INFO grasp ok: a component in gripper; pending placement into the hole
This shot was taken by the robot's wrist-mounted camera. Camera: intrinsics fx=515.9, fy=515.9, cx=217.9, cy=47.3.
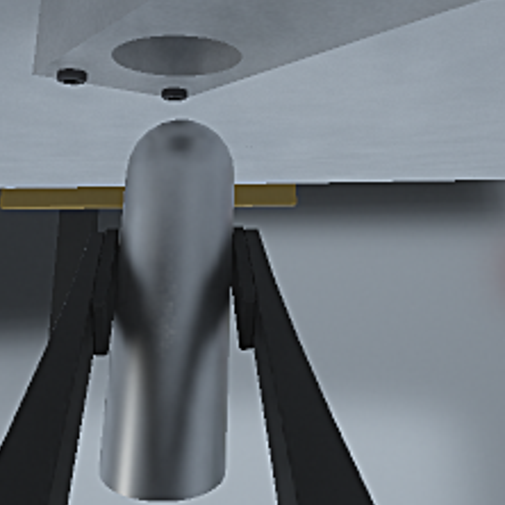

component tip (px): [184, 121]
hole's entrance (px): [177, 58]
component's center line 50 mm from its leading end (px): [166, 406]
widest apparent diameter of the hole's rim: 131 px
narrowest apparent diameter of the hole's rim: 41 px
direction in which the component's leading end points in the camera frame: [0.04, -0.95, 0.30]
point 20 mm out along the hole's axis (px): [175, 178]
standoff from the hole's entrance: 6.8 mm
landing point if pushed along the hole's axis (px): [184, 88]
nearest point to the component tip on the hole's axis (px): [176, 97]

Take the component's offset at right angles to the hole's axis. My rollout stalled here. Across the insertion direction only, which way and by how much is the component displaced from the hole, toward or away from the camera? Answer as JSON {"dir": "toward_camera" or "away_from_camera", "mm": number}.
{"dir": "away_from_camera", "mm": 20.5}

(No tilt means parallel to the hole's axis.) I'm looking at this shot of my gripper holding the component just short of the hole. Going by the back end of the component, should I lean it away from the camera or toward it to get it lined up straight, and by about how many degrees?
Toward the camera, 1.8°

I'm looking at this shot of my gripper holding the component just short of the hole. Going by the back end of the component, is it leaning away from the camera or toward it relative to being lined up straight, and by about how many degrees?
Away from the camera, 1.8°

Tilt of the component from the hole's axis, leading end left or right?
right

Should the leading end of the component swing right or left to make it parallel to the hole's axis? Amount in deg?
left, 2.7°
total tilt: 3.3°
